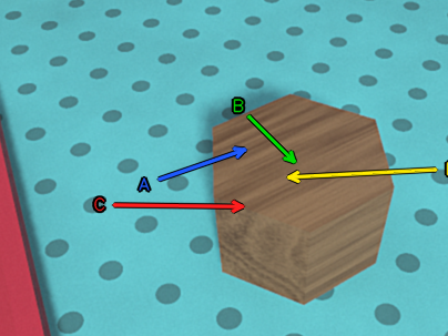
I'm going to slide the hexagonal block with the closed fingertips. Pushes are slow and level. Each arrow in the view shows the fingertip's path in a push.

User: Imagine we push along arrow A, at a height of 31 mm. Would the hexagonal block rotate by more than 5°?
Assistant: Yes

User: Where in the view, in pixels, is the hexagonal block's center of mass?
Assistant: (296, 197)

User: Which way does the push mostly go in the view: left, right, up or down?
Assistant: right
